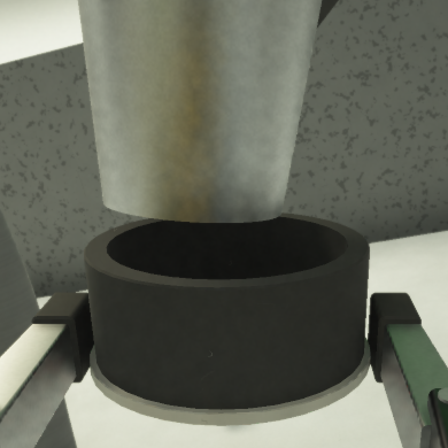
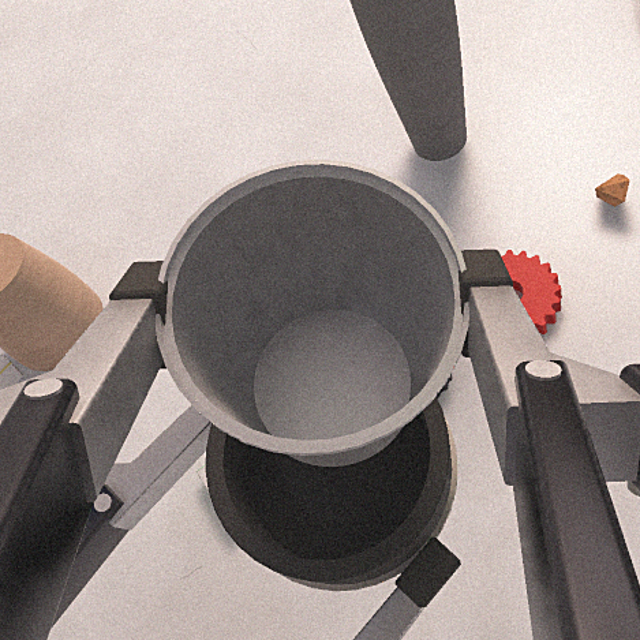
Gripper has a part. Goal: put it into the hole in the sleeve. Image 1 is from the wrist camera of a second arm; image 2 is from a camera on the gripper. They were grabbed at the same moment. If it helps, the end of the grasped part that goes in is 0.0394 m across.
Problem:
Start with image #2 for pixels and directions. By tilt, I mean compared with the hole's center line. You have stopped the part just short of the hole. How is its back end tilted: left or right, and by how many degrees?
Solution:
Right, 6°
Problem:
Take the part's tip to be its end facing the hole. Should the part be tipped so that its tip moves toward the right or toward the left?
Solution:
Its tip should move toward the right.
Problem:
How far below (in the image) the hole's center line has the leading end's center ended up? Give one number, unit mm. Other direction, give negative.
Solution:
-14.9
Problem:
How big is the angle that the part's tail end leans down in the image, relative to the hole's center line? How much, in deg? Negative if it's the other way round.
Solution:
0
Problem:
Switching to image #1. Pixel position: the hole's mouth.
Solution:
(228, 241)
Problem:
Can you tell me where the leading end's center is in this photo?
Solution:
(194, 206)
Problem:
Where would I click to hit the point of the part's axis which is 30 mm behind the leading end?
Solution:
(198, 61)
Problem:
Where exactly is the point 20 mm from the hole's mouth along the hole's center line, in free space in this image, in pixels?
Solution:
(225, 142)
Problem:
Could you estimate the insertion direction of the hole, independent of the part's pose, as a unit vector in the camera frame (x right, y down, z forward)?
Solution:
[0.00, 0.91, 0.41]
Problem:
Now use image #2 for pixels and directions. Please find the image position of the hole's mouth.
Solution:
(325, 450)
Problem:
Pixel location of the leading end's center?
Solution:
(332, 384)
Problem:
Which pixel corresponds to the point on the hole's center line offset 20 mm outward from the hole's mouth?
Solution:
(309, 432)
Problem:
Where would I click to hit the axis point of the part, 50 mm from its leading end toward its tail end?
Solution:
(315, 308)
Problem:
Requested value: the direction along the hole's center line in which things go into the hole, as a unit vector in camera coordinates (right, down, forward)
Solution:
[0.10, 0.36, 0.93]
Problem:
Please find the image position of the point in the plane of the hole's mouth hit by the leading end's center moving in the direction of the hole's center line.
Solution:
(335, 389)
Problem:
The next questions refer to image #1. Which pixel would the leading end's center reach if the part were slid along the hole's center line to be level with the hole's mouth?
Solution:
(195, 226)
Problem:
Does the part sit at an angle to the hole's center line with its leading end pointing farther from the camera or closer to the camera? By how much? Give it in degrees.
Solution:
Closer, 3°
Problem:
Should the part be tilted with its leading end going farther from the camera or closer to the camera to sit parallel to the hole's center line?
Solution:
Farther
